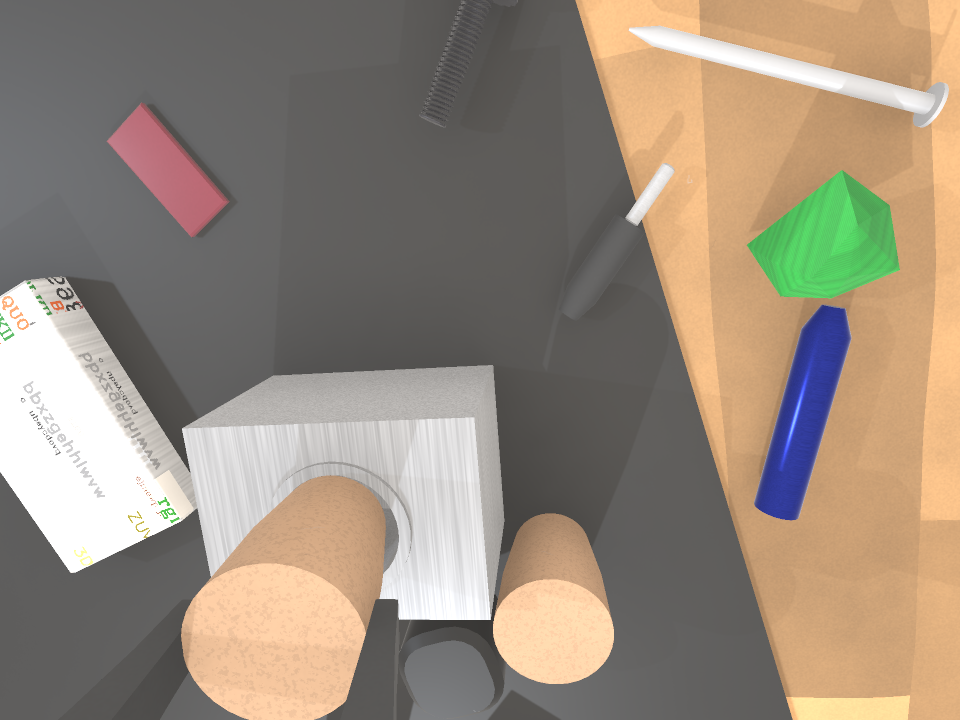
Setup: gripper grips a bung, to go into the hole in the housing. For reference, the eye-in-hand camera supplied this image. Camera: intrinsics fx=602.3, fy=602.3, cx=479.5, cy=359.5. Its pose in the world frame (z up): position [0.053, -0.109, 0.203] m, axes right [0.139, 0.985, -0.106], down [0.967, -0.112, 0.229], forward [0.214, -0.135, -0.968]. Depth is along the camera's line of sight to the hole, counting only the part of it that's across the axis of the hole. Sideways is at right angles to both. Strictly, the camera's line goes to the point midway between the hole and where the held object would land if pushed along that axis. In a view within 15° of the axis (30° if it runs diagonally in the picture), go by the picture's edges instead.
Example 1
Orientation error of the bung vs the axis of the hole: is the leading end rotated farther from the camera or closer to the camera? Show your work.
Leading end at [333, 523]
30 mm back along its center line: [295, 603]
If it were straight, that would be at [279, 602]
The difference has a component of 8.1 px closer to the camera
At about 4.5 px/mm, that's 8.1 / 4.5 = 1.8 mm
Its rear end leans asin(1.8 / 30) = 3° that way, so its leading end points farther from the camera
So: Farther
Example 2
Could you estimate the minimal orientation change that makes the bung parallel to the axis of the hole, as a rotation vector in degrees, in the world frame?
[6, -1, 0]
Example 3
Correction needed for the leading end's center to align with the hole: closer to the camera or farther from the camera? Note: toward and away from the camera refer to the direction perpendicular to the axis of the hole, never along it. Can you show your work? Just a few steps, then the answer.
Leading end at [333, 523], hole at [338, 532]
Gap along the axis ≈ 3.2 mm
Pushed straight in, it lands at [338, 517]
Its miss has a component of 12.9 px closer to the camera
Scale that way ≈ 3.64 px/mm
Offset = 12.9 / 3.64 = 3.5 mm
So: Farther
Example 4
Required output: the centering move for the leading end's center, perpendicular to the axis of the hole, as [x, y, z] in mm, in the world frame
[4.0, -0.8, 0.0]
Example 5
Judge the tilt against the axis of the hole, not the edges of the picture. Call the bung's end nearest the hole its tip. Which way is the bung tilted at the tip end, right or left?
Left
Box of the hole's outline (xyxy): [278, 475, 398, 587]
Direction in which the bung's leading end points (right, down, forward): [0.00, -0.23, 0.97]
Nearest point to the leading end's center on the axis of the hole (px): [333, 539]
